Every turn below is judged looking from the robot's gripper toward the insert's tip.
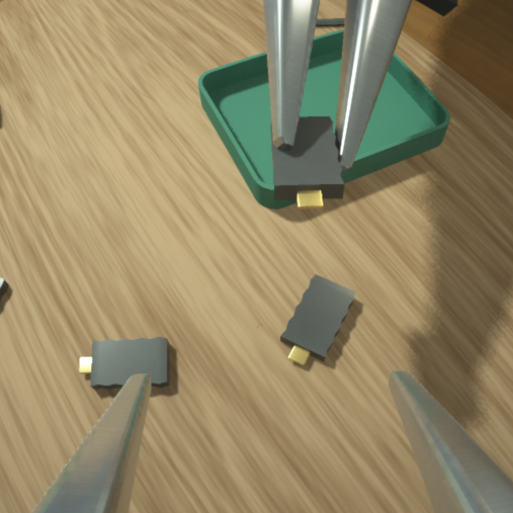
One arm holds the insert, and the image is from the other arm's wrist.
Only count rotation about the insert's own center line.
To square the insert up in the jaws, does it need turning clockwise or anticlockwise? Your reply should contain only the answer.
anticlockwise
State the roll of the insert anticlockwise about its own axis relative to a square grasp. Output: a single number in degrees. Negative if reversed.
-28
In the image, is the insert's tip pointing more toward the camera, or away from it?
toward
